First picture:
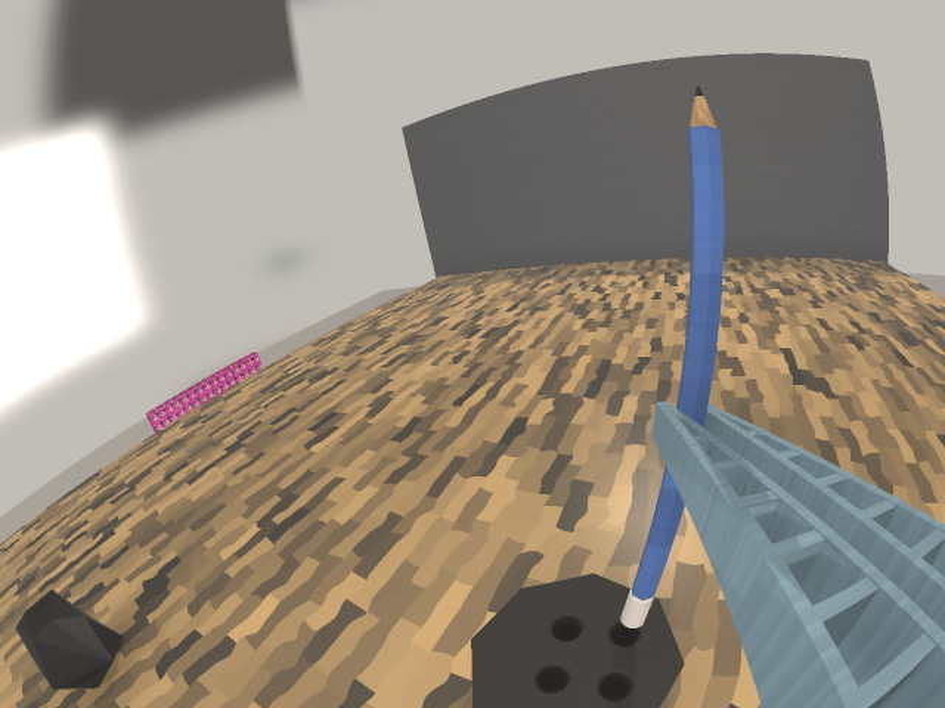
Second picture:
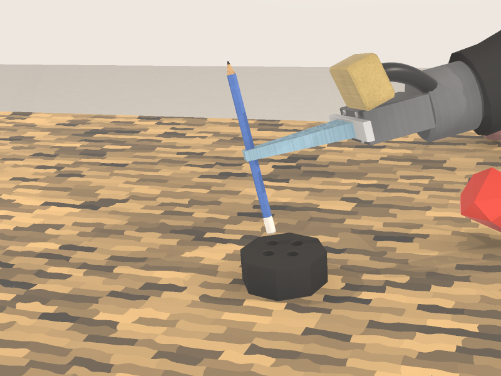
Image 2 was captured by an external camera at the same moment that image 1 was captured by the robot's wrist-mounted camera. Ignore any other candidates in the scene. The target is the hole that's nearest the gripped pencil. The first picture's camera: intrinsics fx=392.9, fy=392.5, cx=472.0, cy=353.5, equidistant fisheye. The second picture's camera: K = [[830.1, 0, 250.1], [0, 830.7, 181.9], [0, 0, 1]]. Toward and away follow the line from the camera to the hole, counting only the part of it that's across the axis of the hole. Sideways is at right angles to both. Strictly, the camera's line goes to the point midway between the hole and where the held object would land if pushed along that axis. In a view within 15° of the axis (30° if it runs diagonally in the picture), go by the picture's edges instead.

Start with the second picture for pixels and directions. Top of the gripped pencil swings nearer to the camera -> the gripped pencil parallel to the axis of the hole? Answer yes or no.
yes

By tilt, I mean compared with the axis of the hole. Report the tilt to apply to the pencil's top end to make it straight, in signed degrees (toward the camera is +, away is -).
+10°

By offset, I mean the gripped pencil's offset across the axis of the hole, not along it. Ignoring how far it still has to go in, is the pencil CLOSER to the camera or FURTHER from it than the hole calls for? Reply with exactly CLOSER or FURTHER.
FURTHER

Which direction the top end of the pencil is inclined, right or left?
It is inclined to the left.

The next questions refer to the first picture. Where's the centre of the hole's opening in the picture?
(624, 632)

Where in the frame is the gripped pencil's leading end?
(631, 621)

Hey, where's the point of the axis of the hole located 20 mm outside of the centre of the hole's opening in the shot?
(630, 602)

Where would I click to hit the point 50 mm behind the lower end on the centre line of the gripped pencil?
(676, 482)

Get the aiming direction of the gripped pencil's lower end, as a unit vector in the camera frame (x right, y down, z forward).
[0.00, 0.97, 0.23]

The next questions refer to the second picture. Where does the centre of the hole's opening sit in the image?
(272, 242)

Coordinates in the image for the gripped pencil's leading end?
(271, 233)

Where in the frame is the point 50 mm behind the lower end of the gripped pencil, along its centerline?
(255, 171)

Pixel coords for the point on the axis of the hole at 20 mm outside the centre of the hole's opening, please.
(271, 218)

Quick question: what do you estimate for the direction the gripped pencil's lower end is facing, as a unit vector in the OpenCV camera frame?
[0.24, 0.95, 0.17]

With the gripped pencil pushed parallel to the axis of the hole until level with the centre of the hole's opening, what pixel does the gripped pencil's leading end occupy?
(272, 241)

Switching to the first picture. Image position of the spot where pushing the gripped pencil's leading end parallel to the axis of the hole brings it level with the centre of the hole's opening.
(629, 631)

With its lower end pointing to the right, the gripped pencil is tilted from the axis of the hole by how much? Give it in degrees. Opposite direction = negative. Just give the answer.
-7

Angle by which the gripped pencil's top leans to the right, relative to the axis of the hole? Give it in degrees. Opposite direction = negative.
7
